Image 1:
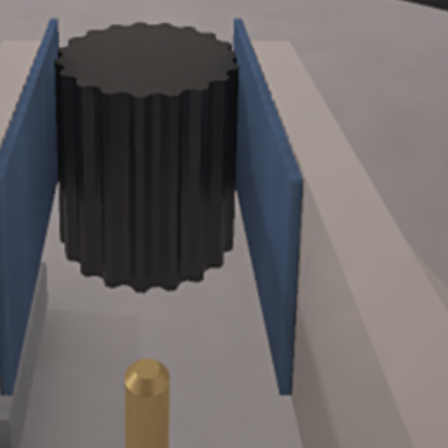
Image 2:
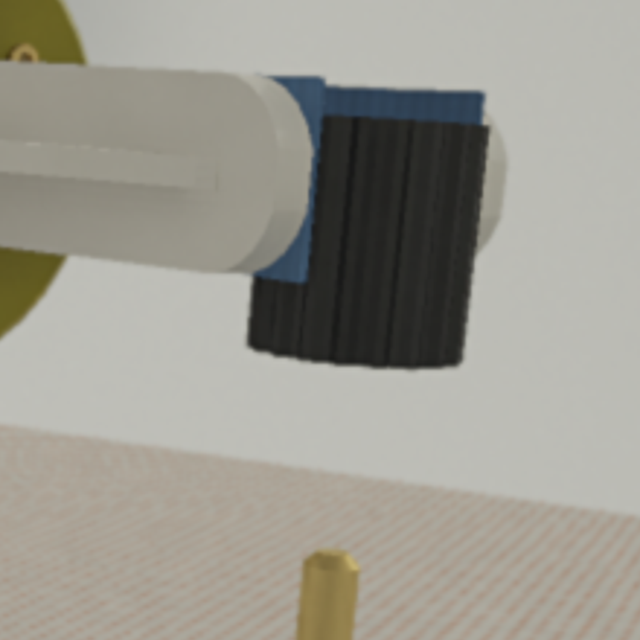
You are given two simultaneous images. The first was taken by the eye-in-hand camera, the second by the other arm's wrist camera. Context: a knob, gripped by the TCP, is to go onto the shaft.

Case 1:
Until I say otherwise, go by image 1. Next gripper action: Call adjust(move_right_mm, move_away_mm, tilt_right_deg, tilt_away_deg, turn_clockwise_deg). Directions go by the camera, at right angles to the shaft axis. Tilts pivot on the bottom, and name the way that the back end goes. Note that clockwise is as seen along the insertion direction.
adjust(0.0, 0.0, 0, 0, 0)
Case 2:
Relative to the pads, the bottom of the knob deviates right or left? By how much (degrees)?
0°
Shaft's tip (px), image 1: (147, 368)
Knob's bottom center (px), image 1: (147, 229)
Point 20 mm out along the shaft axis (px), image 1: (147, 235)
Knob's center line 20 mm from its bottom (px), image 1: (147, 82)
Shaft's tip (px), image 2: (332, 551)
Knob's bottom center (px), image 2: (353, 354)
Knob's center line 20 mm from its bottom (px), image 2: (373, 155)
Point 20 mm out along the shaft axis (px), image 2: (352, 362)
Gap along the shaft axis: 20.8 mm
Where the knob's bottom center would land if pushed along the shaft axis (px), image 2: (332, 551)
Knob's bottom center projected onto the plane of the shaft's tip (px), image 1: (147, 368)
